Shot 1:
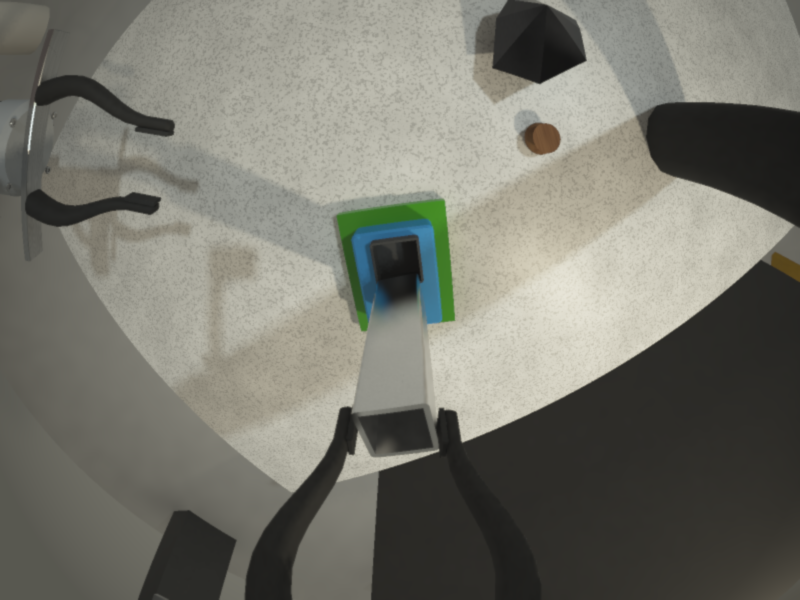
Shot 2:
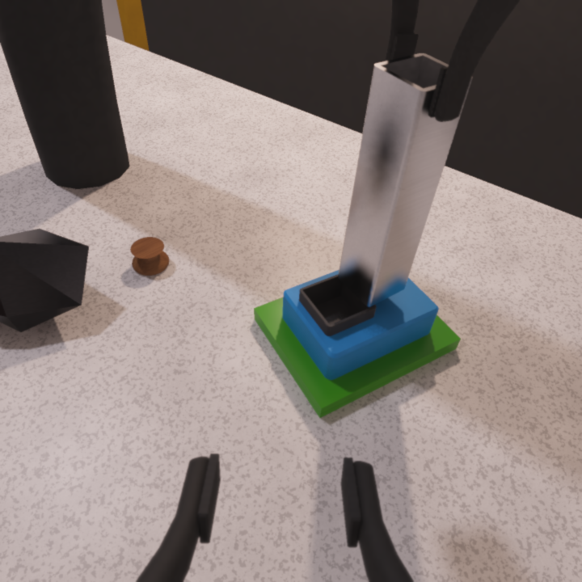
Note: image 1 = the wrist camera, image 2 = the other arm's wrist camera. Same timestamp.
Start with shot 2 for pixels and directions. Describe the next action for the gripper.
Turn the gripped bar 5° clockwise, as seen from its back end. Shift the gripped bar 17.6 mm left and 16.0 mm toward the camera. Then guide it straight in.
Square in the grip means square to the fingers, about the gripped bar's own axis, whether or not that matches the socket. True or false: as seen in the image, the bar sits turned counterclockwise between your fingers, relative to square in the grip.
True
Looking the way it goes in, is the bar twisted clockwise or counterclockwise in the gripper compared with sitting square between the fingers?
It's twisted counterclockwise in the gripper.
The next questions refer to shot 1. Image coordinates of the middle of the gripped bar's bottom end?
(401, 295)
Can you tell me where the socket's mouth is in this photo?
(397, 263)
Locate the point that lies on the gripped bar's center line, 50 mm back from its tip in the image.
(400, 333)
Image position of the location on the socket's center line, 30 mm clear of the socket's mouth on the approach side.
(396, 280)
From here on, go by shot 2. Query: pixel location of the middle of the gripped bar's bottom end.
(371, 282)
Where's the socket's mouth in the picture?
(337, 297)
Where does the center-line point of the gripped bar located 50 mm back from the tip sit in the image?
(387, 215)
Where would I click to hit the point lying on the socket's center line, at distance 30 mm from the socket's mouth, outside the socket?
(343, 260)
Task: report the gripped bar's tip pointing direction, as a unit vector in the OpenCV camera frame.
[-0.05, 0.69, 0.72]
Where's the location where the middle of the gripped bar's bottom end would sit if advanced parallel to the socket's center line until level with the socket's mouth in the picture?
(370, 285)
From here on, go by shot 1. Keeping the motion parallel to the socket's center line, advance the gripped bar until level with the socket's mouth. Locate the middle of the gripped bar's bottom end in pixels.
(401, 294)
